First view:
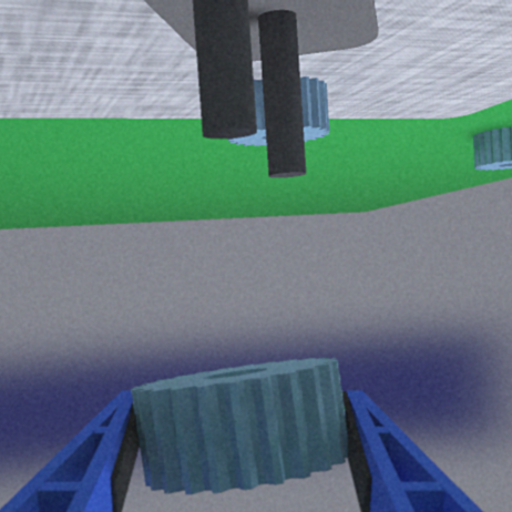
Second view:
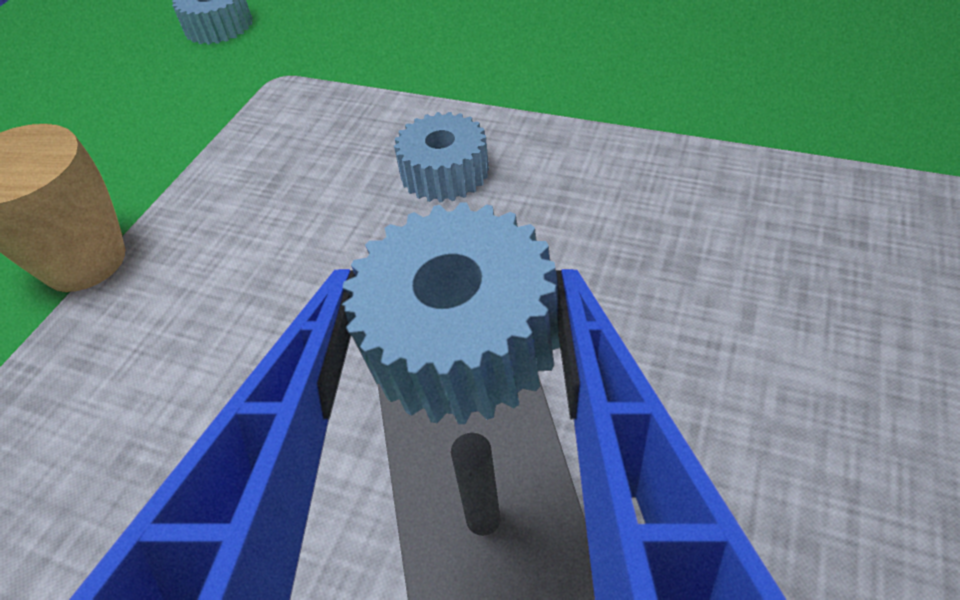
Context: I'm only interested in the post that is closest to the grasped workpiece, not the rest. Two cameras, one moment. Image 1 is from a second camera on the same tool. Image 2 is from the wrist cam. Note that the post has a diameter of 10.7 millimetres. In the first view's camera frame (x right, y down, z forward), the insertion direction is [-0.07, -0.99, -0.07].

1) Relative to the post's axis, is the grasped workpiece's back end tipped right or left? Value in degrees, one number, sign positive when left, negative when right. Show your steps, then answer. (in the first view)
Leading end at [234, 373]
10 mm back along its center line: [241, 423]
If it were straight, that would be at [238, 423]
The difference has a component of 3.6 px right
At about 5.0 px/mm, that's 3.6 / 5.0 = 0.7 mm
Its back end leans asin(0.7 / 10) = 4° that way, so its leading end points left
Answer: -4
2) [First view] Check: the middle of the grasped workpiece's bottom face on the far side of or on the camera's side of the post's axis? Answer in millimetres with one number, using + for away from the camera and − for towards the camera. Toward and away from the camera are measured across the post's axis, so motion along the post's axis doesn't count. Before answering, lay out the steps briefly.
The first view: leading end at [234, 373], post at [229, 134]
The second view: leading end at [463, 336], post at [471, 450]
Let g be the gap along the axis, d the offset away from the first view's camera, and s the offset to the right in the first view
s ≈ -2.4 mm
In the first view it looks 46.2 mm out along the axis: 0.98 g + 0.18 d = 46.2
In the second view it looks 23.5 mm out along the axis: 0.48 g + 0.86 d + 0.16 s = 23.5
Solving: g = 46.8 mm, d = 1.6 mm
Answer: 1.6
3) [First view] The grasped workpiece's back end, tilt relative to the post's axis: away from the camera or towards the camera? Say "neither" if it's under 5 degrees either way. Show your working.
If it were straight, the grasped workpiece would be seen about 97° from end-on
It's seen about 94° from end-on
Its back end leans 97 - 94 = 3° towards the camera, so its leading end points away from the camera
Answer: neither
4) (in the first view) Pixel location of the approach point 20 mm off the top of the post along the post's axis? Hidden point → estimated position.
[237, 238]
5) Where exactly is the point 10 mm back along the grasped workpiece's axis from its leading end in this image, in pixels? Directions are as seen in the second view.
[455, 308]
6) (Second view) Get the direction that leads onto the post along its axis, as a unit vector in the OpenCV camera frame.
[0.07, 0.64, 0.77]
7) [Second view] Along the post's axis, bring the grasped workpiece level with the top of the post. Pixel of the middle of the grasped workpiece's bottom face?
[480, 444]
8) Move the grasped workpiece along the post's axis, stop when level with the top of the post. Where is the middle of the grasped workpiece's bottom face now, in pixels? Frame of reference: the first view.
[217, 136]
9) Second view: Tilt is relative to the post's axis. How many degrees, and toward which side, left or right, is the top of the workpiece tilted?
5 degrees, left
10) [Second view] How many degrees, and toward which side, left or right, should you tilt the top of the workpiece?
5 degrees, right
